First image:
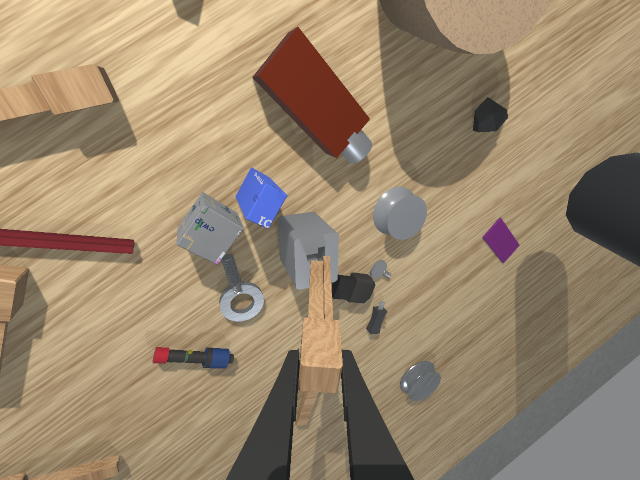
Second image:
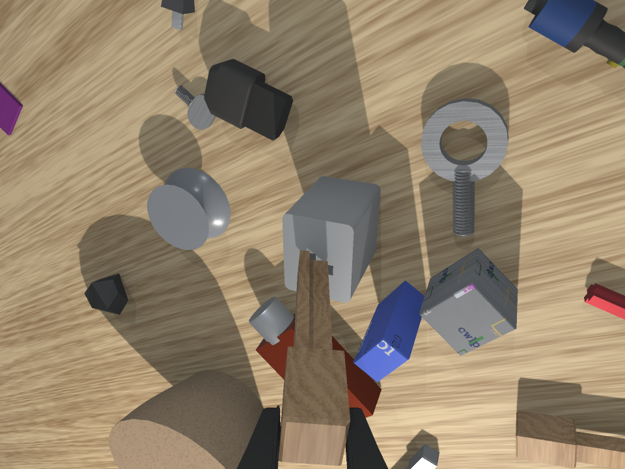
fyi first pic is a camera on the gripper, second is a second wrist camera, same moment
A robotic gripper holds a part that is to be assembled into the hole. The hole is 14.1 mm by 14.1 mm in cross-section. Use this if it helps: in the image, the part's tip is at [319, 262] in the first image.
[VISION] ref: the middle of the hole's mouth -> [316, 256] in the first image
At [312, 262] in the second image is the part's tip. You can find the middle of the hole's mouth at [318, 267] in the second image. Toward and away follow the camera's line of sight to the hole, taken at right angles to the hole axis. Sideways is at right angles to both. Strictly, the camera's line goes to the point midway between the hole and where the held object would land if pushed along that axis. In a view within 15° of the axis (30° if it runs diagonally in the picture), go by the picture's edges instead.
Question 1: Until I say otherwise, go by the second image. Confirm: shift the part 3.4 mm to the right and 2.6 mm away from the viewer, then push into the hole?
No. Tilt the part's tail end 18° to the left and 13° away from the viewer, pivoting on its tip. Roll it 5° anticlockwise, as seen from its tail end. Then make that move, and push it straight in.
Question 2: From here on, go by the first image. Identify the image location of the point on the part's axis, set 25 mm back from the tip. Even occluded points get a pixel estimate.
[319, 283]
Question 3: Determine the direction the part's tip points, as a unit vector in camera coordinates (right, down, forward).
[0.00, -0.46, 0.89]
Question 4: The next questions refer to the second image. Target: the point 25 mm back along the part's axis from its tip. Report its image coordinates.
[313, 294]
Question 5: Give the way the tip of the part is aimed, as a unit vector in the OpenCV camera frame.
[0.00, -0.46, 0.89]
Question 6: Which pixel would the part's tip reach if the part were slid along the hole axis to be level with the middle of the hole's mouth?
[315, 259]
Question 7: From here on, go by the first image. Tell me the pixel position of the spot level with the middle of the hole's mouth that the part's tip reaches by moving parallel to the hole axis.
[318, 261]
